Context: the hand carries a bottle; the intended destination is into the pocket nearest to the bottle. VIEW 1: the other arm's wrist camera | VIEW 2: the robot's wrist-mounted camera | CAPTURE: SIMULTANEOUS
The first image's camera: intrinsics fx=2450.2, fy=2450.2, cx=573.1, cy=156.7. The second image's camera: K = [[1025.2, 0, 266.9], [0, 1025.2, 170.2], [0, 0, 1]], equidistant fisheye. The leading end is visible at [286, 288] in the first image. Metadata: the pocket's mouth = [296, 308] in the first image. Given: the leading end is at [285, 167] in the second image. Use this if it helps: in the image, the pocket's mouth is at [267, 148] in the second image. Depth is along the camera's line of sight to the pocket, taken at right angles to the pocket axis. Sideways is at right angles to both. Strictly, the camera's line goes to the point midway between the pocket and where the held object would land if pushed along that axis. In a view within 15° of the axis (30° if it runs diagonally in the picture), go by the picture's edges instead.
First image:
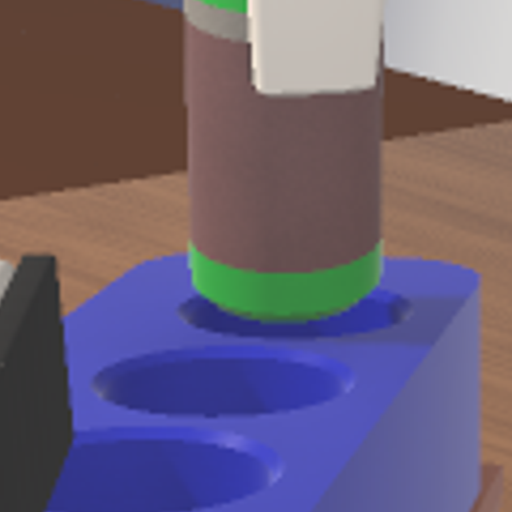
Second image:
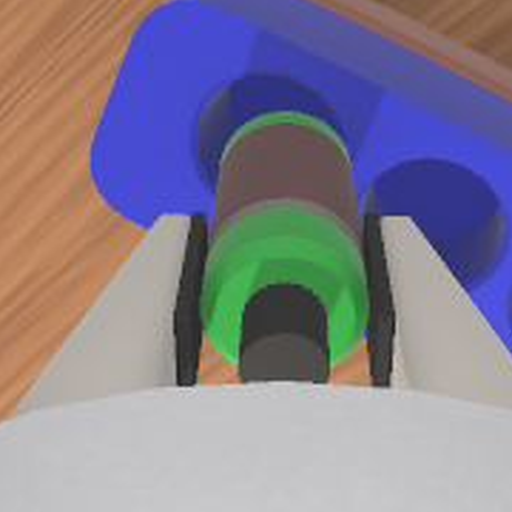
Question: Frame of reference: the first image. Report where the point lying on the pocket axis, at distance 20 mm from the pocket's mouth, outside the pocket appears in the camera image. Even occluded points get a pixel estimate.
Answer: [294, 149]

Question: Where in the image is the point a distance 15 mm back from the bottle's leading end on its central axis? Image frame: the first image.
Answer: [285, 174]

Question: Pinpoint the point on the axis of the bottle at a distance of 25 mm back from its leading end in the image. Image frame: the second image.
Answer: [285, 235]

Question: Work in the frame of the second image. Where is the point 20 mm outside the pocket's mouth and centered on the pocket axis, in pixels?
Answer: [239, 192]

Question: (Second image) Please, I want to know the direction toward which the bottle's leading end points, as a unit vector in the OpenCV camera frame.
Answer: [0.02, -0.42, 0.91]

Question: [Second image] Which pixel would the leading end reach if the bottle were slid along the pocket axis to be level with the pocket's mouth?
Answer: [289, 160]

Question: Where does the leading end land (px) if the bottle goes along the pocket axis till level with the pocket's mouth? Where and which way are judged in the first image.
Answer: [286, 317]

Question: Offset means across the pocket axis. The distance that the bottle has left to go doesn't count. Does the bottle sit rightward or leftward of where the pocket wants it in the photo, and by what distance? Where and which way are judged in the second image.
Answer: Rightward, 4.5 mm

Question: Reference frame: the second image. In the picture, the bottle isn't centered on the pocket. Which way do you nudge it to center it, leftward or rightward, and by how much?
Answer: Leftward, 4.5 mm

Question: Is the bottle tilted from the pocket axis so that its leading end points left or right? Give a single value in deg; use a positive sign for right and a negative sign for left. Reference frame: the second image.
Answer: -11

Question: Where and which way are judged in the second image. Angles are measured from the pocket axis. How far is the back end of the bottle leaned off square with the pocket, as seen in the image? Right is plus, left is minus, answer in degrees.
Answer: 11°

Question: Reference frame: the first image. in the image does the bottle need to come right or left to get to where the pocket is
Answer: right

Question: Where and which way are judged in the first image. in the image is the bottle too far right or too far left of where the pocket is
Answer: too far left
